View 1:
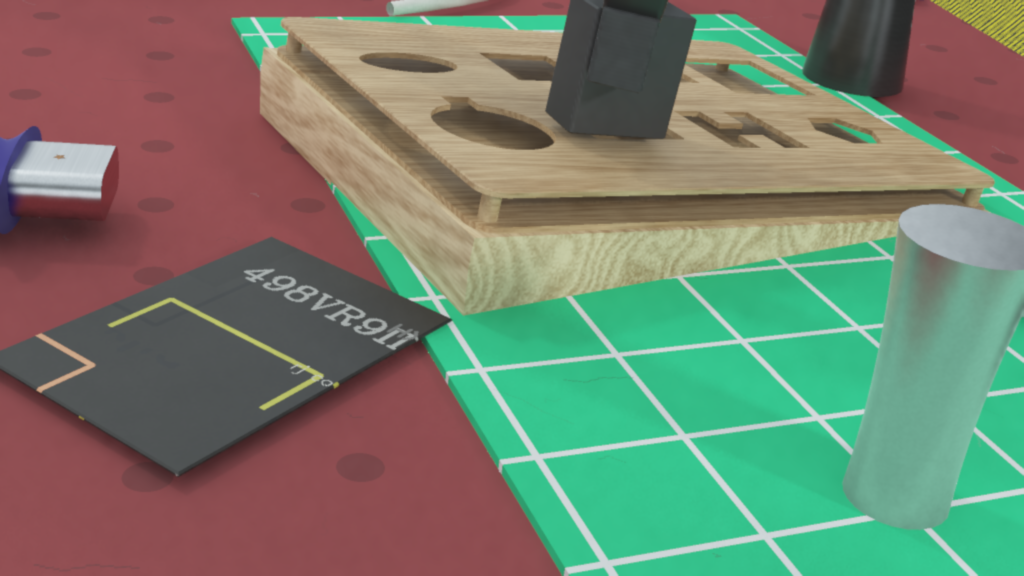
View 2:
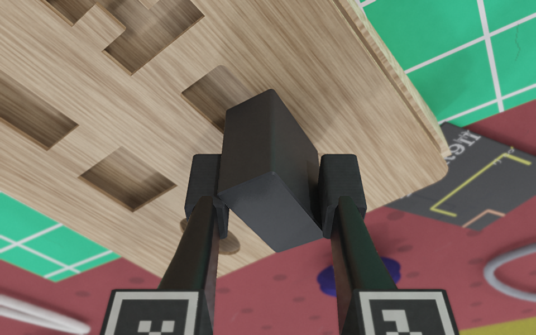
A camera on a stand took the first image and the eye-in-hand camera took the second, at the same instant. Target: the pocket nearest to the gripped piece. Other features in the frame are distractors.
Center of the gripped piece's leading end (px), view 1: (604, 125)
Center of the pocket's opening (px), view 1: (625, 127)
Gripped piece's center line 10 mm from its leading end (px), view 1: (613, 92)
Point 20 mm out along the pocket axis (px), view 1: (641, 61)
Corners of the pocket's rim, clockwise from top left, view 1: (562, 115), (650, 117), (686, 139), (597, 139)
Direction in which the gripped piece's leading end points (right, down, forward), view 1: [-0.20, 0.89, 0.41]
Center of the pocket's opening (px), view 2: (234, 112)
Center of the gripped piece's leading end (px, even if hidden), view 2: (273, 132)
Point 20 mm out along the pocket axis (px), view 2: (231, 156)
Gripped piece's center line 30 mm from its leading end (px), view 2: (274, 203)
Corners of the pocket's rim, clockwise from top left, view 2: (177, 94), (222, 62), (287, 129), (245, 153)
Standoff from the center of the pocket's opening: 2.9 mm
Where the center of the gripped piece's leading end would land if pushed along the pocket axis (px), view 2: (273, 126)
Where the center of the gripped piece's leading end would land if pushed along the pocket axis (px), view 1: (602, 135)
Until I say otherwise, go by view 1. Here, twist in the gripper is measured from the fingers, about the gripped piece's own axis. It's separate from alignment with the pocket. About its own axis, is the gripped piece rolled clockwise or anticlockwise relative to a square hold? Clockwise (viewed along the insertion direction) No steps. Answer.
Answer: Anticlockwise
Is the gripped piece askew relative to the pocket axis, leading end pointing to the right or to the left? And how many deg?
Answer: 0 deg
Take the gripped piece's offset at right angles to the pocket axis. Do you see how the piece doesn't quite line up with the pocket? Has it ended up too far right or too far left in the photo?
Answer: It's ended up too far left.
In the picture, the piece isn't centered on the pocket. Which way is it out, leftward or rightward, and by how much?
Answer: Leftward, 5.8 mm
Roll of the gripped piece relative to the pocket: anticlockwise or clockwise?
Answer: Clockwise
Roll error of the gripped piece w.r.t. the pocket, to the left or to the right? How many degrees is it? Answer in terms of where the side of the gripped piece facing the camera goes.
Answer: Left, 7 deg
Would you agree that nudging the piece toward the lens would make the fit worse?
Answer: Yes
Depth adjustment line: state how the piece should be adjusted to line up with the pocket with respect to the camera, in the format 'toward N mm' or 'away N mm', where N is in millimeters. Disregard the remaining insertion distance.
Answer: away 12.5 mm
